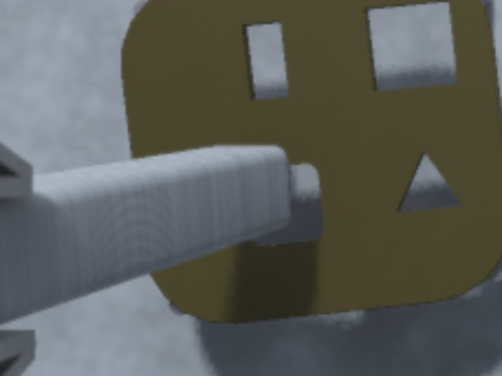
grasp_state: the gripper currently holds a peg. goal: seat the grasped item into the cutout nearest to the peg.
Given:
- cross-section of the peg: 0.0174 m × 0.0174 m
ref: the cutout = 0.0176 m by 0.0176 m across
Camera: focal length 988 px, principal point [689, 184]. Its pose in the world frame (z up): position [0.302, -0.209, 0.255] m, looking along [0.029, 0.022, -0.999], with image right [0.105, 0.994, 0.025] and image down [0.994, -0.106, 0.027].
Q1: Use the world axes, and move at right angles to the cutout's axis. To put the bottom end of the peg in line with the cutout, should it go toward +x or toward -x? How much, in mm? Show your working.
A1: Move toward the bottom of the picture ≈ 4.5 mm, along [1.00, -0.01, 0.00]
Move away from the viewer ≈ 0.3 mm, along [-0.01, -1.00, 0.00]
x: 4.5 × 1.0 + 0.3 × -0.01 = 4.5 mm
So: 4.5 mm +x
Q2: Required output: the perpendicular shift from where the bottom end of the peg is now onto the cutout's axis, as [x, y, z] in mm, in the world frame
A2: [4.5, -0.4, 0.0]
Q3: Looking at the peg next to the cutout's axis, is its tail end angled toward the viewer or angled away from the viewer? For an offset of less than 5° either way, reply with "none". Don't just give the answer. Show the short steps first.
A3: If it were straight, the peg would be seen about 23° from end-on
It's seen about 31° from end-on
Its tail end leans 31 - 23 = 8° away from the viewer, so its leading end points toward the viewer
So: Away
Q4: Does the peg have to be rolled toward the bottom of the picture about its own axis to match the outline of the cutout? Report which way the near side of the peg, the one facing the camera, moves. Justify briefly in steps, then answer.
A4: Across its leading end, its midline runs from [246, 145] to [251, 228]
Matched to the cutout, that would run from [242, 146] to [255, 228]
So it's rolled about 6° toward the bottom of the picture
So: No
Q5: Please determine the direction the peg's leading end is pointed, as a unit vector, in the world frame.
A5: [-0.09, 0.13, -0.99]
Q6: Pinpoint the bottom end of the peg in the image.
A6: [249, 187]
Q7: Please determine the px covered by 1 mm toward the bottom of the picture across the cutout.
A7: 4.4
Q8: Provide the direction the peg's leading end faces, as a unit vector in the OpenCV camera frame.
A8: [0.10, -0.13, 0.99]
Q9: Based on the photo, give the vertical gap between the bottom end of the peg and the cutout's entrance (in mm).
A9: 17.5
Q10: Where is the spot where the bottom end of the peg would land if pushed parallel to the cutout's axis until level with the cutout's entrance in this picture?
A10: [281, 185]
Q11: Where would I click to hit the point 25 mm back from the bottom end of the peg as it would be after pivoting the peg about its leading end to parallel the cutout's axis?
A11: [191, 191]
